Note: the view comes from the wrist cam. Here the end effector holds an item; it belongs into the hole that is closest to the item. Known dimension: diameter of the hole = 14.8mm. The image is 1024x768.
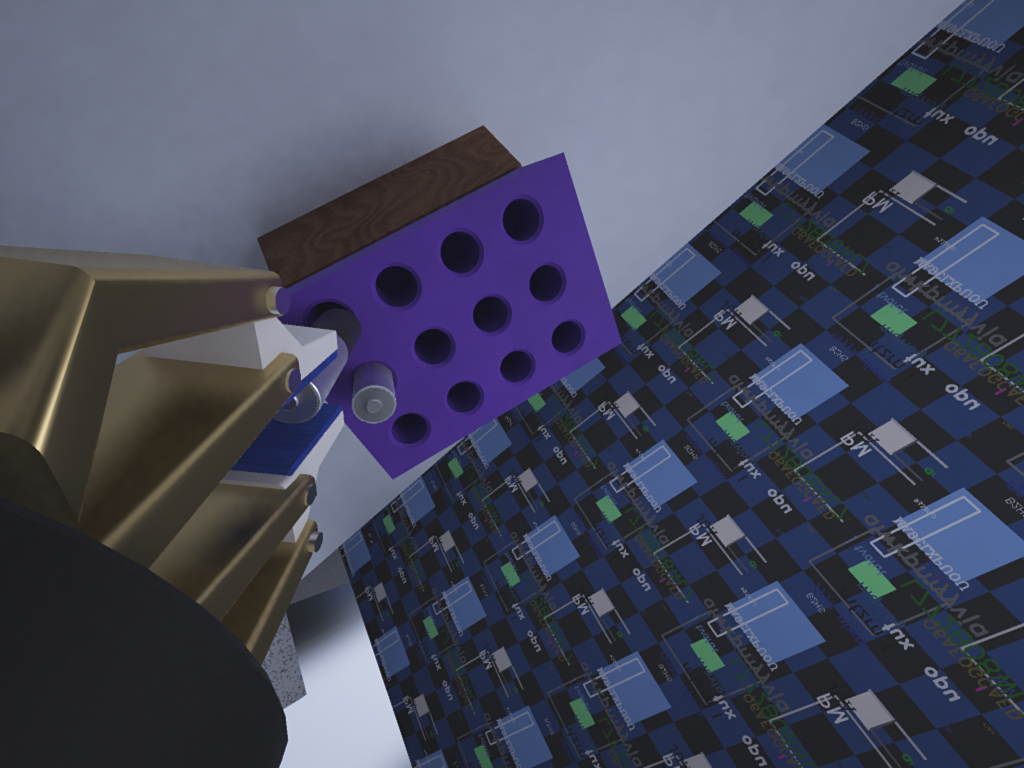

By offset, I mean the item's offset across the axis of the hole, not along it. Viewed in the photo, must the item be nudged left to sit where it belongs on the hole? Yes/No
Yes

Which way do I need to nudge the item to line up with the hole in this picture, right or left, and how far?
Left, 3 mm

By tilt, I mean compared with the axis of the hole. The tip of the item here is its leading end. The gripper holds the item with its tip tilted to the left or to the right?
The tip is tilted to the right.

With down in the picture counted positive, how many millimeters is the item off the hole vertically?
1 mm
